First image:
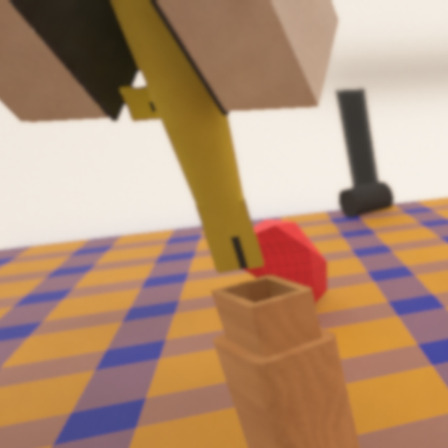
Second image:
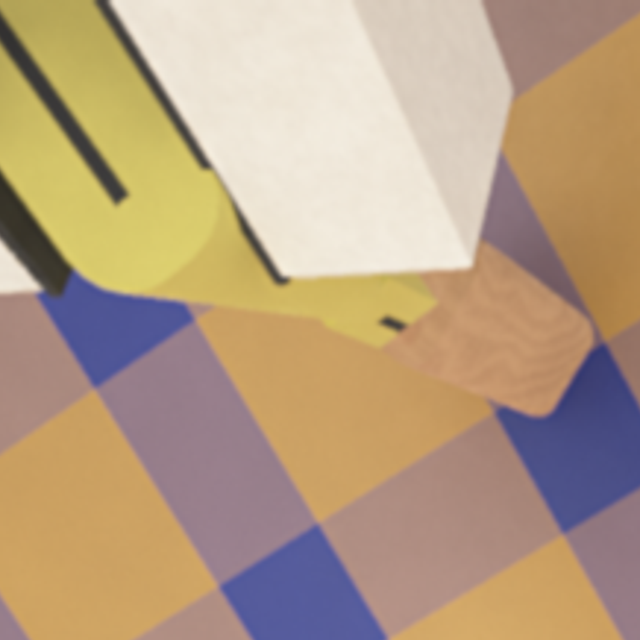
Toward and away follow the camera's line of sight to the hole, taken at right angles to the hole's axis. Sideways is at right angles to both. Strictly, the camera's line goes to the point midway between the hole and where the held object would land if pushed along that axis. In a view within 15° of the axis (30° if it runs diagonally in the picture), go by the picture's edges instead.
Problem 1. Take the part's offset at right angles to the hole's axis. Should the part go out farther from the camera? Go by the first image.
No
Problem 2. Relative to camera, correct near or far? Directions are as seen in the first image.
Near
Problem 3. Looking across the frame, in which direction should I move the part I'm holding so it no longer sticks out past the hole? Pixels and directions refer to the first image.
To the right.
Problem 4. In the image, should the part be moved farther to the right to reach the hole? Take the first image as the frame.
Yes
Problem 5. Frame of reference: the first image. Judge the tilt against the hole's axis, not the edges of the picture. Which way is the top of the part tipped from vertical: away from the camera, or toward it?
away
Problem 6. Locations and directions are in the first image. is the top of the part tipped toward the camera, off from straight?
no
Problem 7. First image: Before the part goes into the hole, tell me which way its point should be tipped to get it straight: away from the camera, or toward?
Away
